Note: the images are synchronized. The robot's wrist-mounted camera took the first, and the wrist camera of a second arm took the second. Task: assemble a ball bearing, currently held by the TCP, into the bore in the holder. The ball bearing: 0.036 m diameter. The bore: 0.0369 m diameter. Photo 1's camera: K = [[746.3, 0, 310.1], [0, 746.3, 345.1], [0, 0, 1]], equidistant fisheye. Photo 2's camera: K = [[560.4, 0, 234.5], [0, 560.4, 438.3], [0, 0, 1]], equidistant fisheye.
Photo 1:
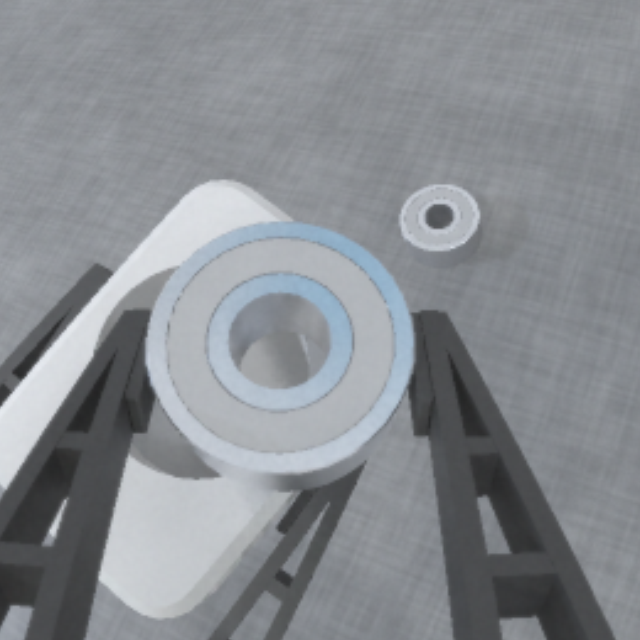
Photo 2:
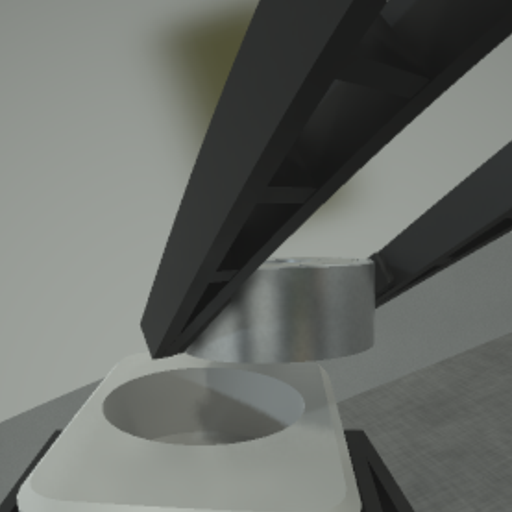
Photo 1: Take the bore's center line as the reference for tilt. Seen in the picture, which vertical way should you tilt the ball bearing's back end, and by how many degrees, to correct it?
Down, 6.6°
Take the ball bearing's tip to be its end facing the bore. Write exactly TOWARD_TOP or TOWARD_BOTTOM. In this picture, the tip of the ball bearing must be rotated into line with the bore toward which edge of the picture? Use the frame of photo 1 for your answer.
TOWARD_TOP
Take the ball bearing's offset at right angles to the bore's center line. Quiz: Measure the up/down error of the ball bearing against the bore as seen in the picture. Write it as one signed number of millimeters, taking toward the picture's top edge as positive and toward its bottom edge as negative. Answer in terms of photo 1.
-3 mm
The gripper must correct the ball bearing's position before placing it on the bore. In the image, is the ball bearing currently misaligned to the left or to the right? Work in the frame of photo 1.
To the right
